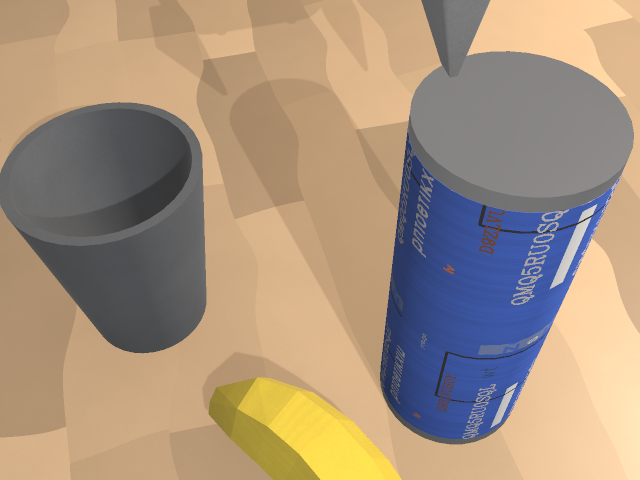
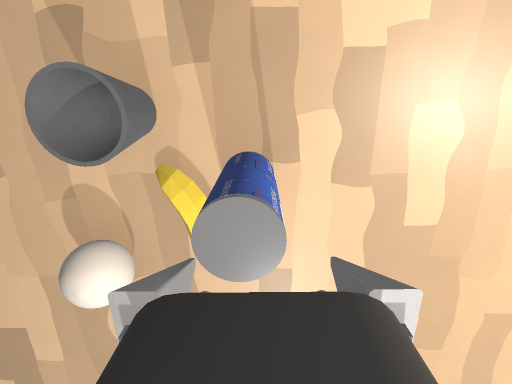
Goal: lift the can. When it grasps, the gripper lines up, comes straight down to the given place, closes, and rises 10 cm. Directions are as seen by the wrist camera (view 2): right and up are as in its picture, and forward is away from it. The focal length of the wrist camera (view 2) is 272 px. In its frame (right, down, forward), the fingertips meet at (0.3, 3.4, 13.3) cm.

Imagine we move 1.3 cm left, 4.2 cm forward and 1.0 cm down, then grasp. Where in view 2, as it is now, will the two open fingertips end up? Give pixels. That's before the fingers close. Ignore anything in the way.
(190, 260) and (292, 258)

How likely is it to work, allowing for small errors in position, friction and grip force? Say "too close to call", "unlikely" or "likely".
too close to call

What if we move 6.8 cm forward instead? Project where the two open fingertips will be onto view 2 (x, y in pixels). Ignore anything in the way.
(215, 238) and (305, 237)

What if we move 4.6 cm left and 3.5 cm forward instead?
(134, 247) and (240, 246)
